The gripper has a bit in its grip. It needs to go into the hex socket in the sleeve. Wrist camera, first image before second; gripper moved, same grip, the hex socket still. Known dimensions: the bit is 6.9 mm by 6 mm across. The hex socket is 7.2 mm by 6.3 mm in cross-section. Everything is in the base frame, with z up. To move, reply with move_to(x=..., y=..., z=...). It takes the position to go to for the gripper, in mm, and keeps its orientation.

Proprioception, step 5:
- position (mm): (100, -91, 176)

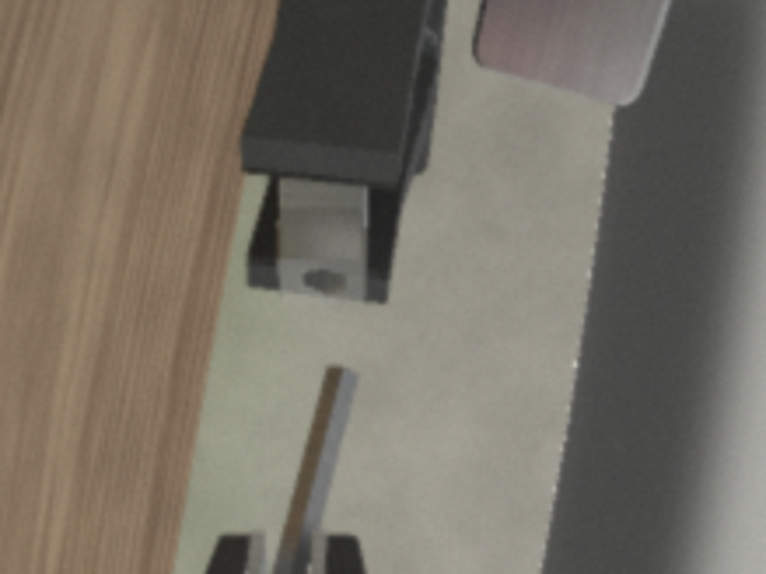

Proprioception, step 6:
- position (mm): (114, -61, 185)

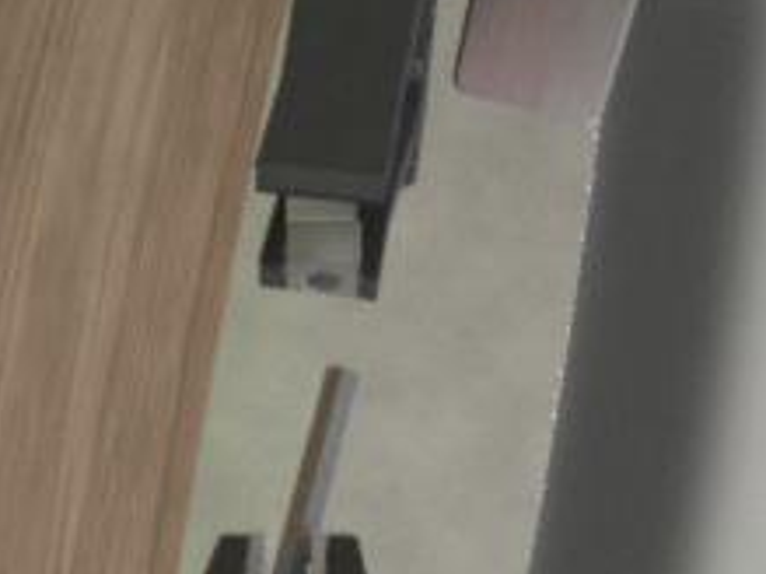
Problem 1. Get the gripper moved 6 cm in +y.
move_to(x=114, y=-1, z=185)
